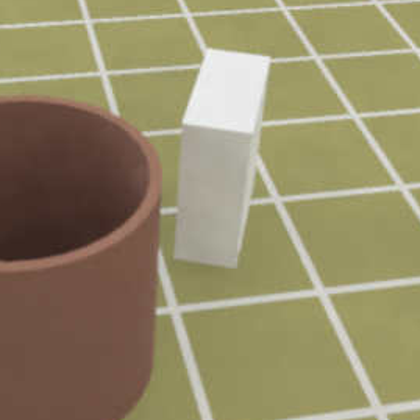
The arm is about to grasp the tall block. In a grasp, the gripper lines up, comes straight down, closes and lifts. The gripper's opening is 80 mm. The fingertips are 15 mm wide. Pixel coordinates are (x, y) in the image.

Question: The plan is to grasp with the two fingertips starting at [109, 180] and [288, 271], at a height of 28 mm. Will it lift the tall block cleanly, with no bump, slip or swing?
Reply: No
